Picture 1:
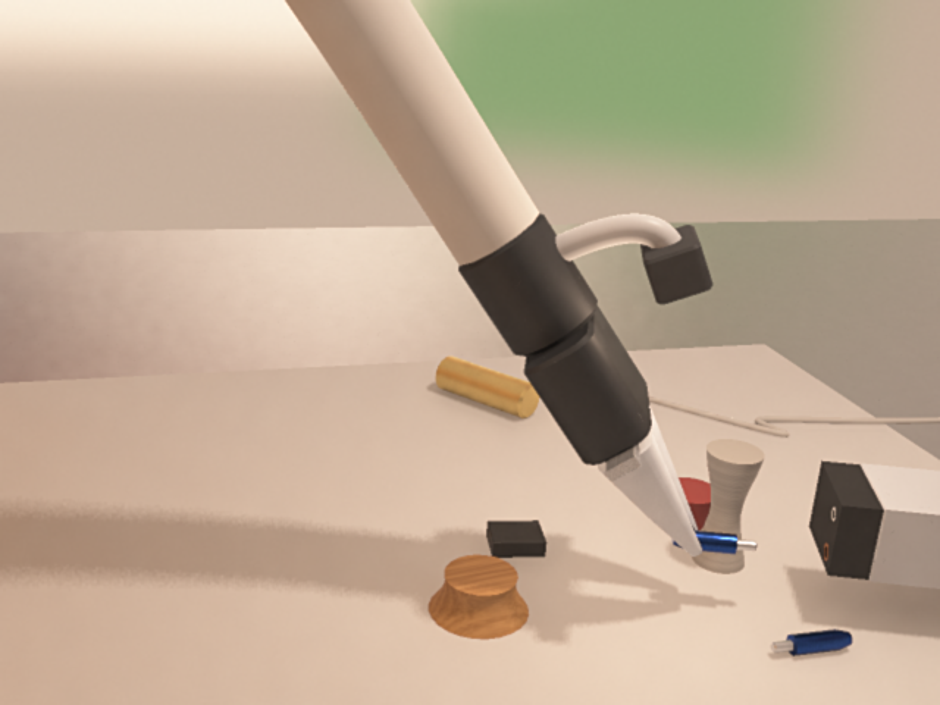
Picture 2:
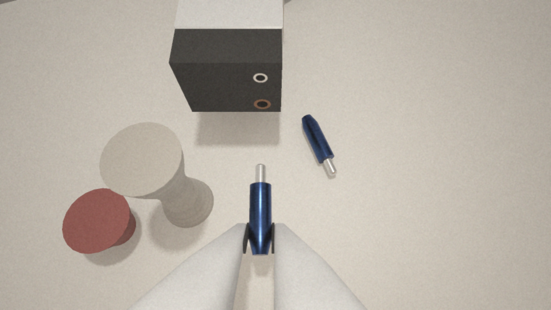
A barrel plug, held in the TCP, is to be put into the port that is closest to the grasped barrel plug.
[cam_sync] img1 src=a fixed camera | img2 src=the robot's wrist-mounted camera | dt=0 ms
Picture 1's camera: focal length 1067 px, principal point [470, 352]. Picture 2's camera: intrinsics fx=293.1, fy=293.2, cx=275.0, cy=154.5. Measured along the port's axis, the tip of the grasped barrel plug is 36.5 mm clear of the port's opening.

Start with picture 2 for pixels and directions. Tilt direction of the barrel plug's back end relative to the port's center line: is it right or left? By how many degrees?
right, 1°
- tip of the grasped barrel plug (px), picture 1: [756, 546]
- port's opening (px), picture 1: [826, 551]
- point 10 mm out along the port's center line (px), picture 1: [807, 549]
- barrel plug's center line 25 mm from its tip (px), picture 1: [709, 541]
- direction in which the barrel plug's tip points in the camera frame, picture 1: [0.99, 0.08, -0.06]
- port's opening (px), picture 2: [262, 104]
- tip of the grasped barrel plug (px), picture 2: [260, 165]
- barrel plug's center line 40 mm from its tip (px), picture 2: [260, 245]
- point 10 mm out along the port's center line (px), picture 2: [262, 119]
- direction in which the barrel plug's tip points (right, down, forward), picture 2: [-0.02, -0.91, 0.41]
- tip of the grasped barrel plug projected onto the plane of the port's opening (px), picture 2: [262, 105]
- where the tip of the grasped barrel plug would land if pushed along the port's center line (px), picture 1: [825, 553]

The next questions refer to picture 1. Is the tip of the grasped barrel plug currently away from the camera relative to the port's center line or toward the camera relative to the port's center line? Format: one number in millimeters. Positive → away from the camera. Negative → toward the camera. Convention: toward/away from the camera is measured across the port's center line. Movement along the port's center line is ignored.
0.7
